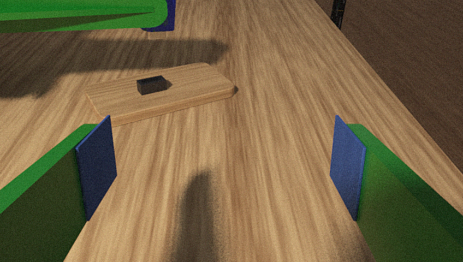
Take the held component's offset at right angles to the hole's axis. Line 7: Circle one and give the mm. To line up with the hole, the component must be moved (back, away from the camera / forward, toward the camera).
Forward, toward the camera, 5.9 mm

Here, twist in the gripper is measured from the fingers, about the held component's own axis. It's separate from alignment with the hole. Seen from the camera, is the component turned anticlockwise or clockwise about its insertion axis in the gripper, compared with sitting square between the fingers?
Anticlockwise

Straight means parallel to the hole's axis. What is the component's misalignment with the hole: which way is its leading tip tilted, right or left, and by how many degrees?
Left, 6 degrees

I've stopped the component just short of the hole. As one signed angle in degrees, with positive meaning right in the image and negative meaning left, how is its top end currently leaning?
6°

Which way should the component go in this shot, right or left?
It should go left.
